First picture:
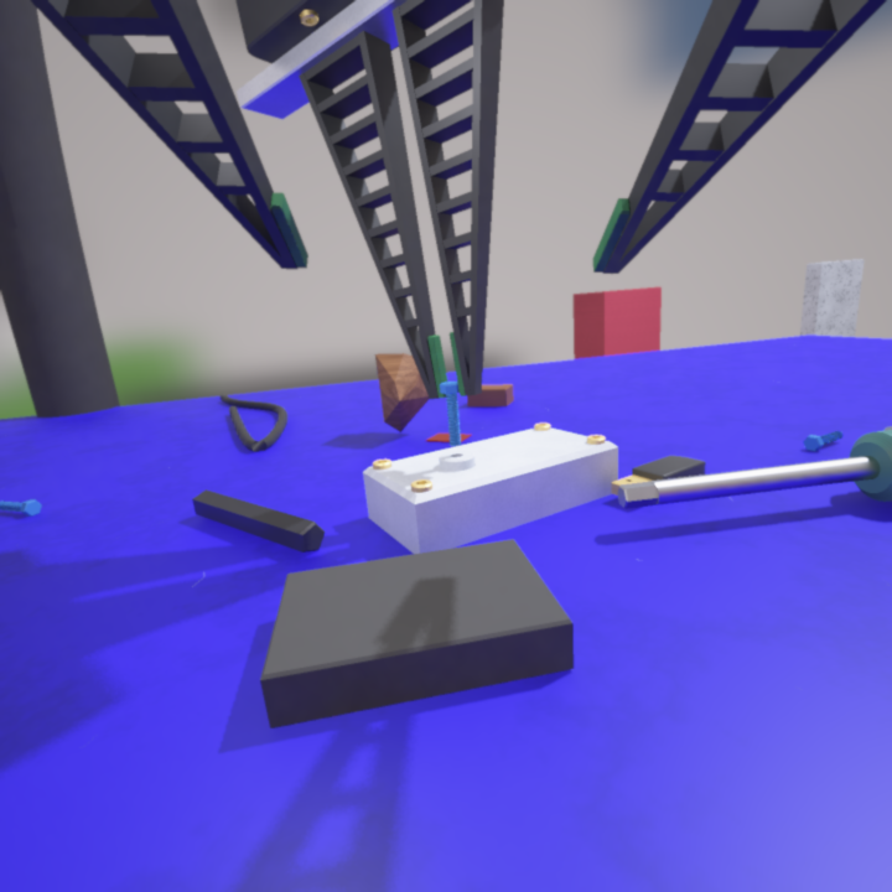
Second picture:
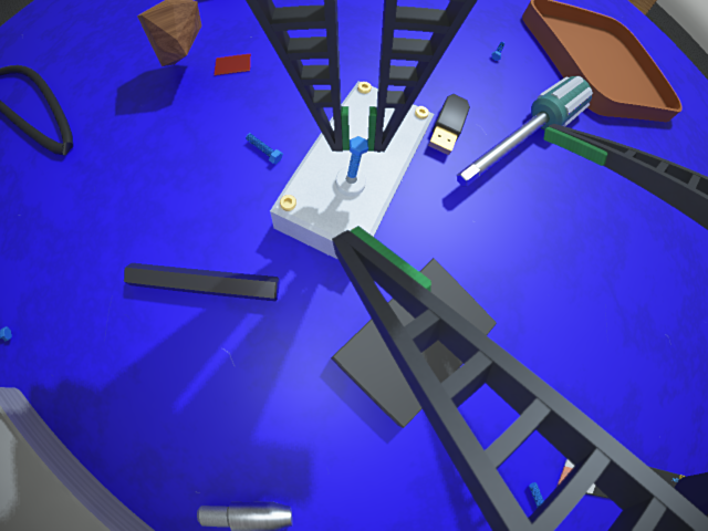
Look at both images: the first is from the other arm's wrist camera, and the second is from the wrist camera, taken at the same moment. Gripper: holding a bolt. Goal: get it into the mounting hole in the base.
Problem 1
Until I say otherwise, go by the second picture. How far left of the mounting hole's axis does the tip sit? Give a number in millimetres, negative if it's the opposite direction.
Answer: 0.0
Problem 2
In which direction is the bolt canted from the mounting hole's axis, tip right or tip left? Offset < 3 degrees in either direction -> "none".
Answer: none
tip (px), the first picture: (455, 445)
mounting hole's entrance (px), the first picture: (456, 455)
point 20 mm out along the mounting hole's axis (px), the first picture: (451, 397)
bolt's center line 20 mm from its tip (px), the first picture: (451, 386)
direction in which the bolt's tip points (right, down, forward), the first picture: [0.07, 0.96, 0.27]
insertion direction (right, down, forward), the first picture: [0.08, 0.96, 0.27]
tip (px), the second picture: (352, 174)
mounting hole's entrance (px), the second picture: (351, 178)
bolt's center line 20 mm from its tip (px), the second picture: (358, 145)
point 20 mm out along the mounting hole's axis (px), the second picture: (357, 150)
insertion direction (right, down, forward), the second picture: [-0.12, 0.27, 0.95]
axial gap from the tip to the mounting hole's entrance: 3.7 mm
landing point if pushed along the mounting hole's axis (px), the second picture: (351, 178)
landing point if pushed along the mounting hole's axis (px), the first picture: (456, 455)
